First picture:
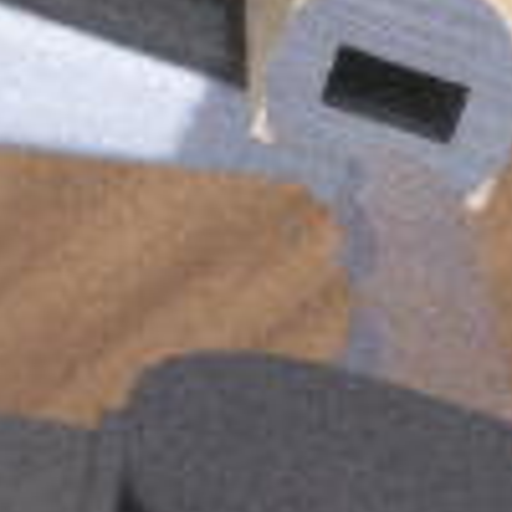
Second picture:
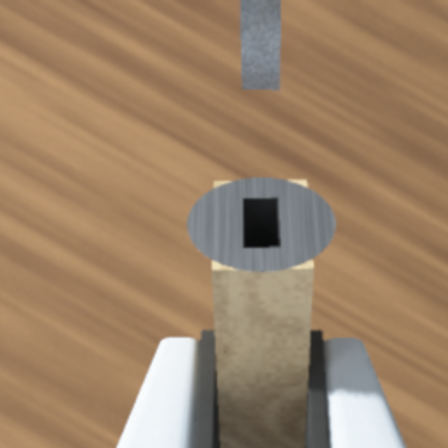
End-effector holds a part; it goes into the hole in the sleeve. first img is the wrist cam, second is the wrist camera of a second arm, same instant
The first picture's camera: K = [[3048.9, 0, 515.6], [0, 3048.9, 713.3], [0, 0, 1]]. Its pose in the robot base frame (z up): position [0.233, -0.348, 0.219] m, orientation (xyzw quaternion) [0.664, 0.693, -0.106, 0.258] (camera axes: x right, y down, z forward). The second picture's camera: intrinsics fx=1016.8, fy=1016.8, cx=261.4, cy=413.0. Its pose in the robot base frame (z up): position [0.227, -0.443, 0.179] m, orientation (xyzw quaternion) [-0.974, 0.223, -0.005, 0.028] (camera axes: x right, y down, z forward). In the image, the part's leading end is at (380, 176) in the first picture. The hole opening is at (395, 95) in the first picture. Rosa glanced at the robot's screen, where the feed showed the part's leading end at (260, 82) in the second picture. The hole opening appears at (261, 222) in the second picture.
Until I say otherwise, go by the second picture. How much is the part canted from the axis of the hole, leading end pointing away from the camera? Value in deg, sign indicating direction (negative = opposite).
-0.2
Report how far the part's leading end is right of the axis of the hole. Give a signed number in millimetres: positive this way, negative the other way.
0
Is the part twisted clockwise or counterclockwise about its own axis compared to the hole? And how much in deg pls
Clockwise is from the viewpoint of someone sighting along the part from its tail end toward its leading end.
1.6 deg clockwise
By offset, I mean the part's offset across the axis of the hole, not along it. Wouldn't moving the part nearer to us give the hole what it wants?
No
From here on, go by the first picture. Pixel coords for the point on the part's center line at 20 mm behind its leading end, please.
(409, 348)
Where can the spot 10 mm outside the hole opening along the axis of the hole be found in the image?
(407, 162)
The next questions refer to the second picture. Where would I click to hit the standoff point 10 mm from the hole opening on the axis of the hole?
(261, 114)
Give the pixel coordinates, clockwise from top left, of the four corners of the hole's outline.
(242, 198), (278, 198), (280, 248), (243, 248)
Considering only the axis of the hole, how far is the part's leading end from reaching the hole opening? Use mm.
13 mm
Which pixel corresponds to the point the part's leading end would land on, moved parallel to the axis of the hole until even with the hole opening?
(261, 233)
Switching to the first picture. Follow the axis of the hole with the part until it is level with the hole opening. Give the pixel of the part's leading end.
(366, 84)
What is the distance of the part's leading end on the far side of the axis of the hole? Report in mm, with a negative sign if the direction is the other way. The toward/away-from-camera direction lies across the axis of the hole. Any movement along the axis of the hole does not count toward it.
-1
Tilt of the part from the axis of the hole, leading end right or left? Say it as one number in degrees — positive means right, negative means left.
-0.2
